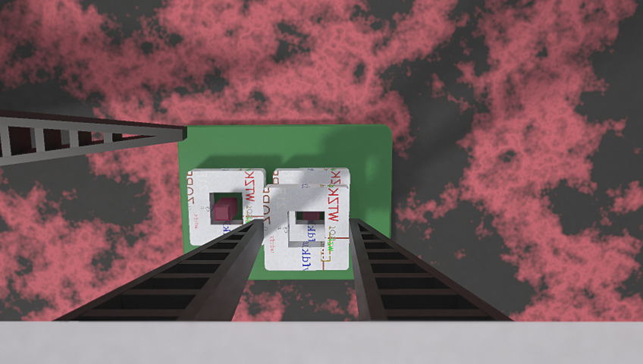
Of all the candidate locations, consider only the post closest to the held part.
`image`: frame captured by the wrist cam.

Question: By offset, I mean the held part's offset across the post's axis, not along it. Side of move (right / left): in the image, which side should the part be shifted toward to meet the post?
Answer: Right
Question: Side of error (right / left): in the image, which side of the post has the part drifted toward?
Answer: Left
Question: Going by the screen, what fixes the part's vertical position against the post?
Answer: Bring it higher
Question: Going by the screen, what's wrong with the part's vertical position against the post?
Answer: It's low
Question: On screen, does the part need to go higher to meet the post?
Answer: Yes
